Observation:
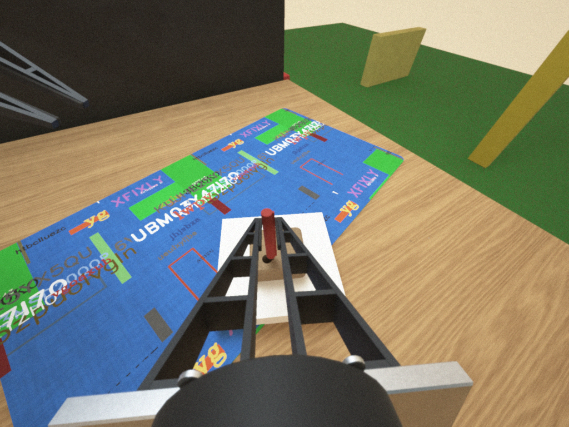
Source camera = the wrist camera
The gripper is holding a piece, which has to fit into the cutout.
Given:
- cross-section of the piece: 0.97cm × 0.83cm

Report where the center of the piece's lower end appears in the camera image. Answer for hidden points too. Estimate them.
[270, 255]
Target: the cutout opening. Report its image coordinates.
[267, 258]
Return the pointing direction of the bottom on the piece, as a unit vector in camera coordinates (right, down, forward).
[0.00, 0.64, 0.76]
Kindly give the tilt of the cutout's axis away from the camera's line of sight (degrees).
28.6°
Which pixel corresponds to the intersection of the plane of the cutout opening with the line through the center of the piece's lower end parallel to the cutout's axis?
[271, 258]
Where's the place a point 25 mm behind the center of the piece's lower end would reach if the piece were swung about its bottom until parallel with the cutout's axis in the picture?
[270, 240]
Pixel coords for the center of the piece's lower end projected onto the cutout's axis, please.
[266, 256]
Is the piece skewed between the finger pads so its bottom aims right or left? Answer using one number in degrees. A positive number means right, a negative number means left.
2.0
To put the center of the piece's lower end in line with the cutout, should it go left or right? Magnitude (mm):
Left, 3.8 mm
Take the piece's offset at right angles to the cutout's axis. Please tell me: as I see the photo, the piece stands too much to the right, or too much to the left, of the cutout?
Too much to the right
